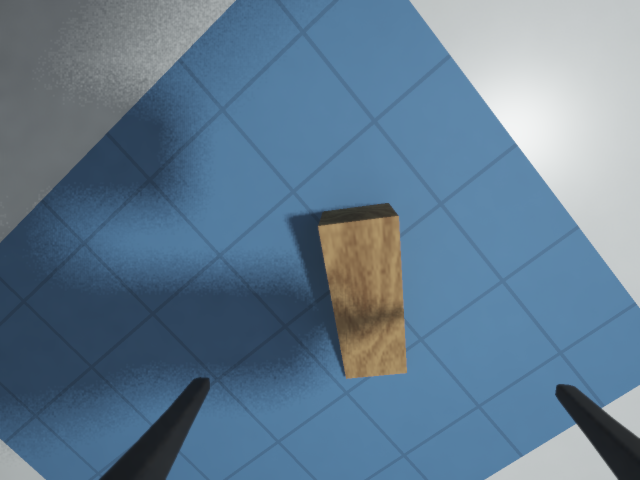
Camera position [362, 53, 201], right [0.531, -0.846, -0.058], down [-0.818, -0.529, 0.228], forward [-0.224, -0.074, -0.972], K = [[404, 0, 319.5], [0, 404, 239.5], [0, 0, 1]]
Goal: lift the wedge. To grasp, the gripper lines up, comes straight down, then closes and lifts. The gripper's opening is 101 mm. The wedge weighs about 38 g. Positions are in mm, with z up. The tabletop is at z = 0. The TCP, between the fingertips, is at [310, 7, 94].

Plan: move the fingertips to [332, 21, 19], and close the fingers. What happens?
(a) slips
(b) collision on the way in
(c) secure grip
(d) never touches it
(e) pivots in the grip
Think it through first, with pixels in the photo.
Open fingertips: [257, 241] and [477, 240]
Their height above the table: 19 mm
Way in: clear.
The fingers overlap it by 17 mm from their tips.
Width at the pads: 33 mm
Once gripped, the pads press on it about 5° from head-on.
Weight: about 38 g
Center of mass: [364, 278], 20 mm horizontally from the middle of where it's gripped
The pads can hold that.
Answer: c

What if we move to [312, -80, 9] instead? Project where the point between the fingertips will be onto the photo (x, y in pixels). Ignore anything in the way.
[509, 372]

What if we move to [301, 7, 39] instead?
[357, 326]
